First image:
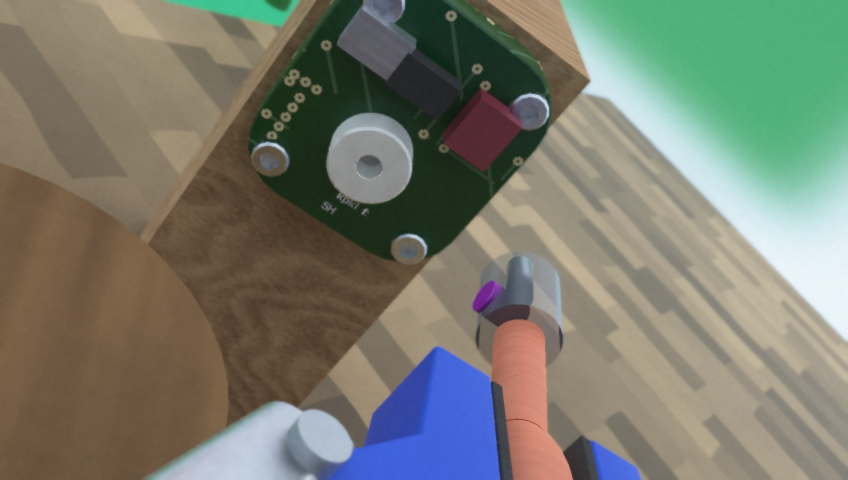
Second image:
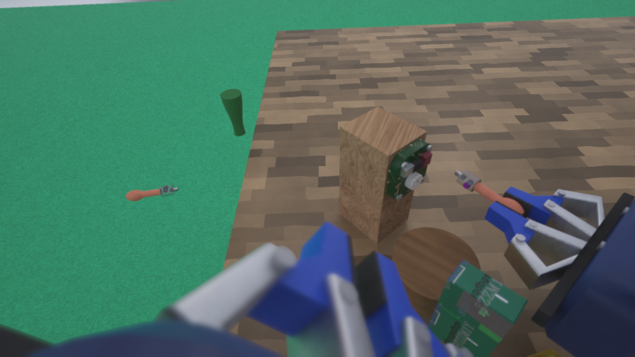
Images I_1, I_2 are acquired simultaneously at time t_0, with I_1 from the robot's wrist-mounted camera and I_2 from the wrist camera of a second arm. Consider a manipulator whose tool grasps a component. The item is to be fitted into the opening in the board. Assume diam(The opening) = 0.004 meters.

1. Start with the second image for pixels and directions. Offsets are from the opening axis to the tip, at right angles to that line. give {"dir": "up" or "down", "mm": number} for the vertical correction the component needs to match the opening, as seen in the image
{"dir": "down", "mm": 20.5}

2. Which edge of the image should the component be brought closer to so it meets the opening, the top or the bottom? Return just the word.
bottom

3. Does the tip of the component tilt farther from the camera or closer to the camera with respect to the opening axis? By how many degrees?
0°

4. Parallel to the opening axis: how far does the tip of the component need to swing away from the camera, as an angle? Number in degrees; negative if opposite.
0

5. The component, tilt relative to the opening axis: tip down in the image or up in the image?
Up

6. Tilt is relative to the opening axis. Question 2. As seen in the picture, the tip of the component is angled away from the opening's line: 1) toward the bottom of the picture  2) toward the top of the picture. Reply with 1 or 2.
2

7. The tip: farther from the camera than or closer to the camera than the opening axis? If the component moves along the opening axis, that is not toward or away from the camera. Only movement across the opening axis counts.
Farther
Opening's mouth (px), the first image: (369, 167)
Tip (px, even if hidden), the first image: (519, 266)
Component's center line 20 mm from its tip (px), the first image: (518, 357)
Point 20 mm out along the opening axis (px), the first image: (357, 234)
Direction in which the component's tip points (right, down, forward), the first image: [0.10, -0.52, 0.85]
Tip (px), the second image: (455, 172)
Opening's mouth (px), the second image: (416, 182)
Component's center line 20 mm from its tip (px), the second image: (480, 188)
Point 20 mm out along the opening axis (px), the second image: (440, 197)
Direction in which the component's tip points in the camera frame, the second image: [-0.60, -0.56, 0.57]
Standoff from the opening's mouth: 15.9 mm
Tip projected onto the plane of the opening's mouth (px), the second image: (437, 161)
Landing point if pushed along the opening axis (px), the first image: (512, 211)
